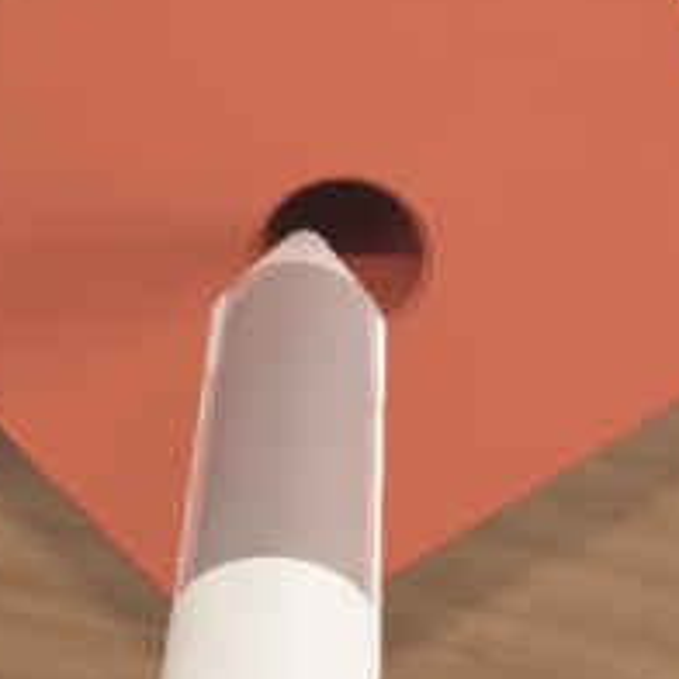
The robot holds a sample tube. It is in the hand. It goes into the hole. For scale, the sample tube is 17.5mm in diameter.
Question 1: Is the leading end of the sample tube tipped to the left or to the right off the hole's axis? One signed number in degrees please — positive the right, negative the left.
4
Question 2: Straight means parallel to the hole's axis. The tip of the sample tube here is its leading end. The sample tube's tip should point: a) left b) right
a
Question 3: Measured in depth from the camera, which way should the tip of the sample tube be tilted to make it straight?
Away from the camera
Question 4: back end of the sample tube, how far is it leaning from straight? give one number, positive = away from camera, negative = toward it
+7°
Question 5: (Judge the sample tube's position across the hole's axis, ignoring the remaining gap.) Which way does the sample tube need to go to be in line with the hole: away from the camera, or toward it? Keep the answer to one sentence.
It needs to go away from the camera.
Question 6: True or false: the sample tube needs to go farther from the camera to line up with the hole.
True
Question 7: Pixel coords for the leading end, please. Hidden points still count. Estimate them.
(304, 248)
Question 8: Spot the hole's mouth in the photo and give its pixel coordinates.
(341, 261)
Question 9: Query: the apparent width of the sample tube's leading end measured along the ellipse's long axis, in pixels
41
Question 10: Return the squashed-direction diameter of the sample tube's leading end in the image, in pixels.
35
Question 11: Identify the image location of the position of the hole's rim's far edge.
(345, 335)
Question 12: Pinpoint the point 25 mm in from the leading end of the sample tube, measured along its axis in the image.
(293, 391)
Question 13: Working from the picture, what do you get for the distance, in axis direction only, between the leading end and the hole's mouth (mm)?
2
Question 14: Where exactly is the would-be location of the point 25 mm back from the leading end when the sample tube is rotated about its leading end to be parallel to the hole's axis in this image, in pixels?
(310, 364)
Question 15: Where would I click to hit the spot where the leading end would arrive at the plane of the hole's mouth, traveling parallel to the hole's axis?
(304, 239)
